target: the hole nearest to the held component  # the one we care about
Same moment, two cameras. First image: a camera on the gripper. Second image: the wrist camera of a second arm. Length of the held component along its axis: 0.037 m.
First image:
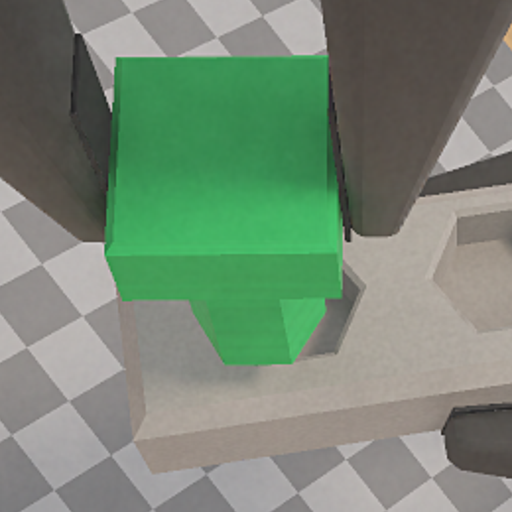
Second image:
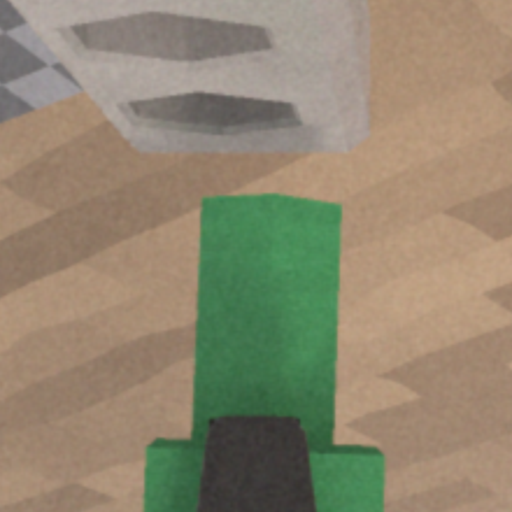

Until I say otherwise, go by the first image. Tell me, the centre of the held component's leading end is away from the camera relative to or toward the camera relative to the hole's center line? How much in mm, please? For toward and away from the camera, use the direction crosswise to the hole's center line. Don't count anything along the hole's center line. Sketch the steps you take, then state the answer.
The first image: leading end at (259, 312), hole at (287, 297)
The second image: leading end at (270, 207), hole at (211, 114)
Let g be the gap along the axis, d the offset away from the first image's camera, and s the offset to the right in the first image
s ≈ -3.9 mm
In the first image it looks -1.0 mm out along the axis: 0.44 g + 0.9 d + 0.02 s = -1.0
In the second image it looks 9.6 mm out along the axis: 0.98 g + 0.05 d - 0.21 s = 9.6
Solving: g = 9.2 mm, d = -5.5 mm
Answer: toward, 5.5 mm

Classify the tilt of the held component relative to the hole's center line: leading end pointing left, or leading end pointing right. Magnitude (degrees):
left, 1°

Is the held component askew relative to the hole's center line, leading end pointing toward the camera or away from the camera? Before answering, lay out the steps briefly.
If it were straight, the held component would be seen about 26° from end-on
It's seen about 27° from end-on
Its tail end leans 27 - 26 = 1° away from the camera, so its leading end points toward the camera
Answer: toward

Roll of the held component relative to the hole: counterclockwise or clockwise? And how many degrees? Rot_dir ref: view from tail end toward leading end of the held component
clockwise, 8°
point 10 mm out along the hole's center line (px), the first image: (279, 263)
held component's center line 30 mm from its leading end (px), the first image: (230, 184)
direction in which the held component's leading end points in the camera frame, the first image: [-0.01, 0.31, 0.95]
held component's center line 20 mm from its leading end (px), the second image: (263, 396)
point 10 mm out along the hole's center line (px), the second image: (210, 209)
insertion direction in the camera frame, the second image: [0.00, -1.00, 0.09]
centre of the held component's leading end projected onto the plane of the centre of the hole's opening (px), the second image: (270, 121)
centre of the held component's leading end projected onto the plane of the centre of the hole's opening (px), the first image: (267, 341)
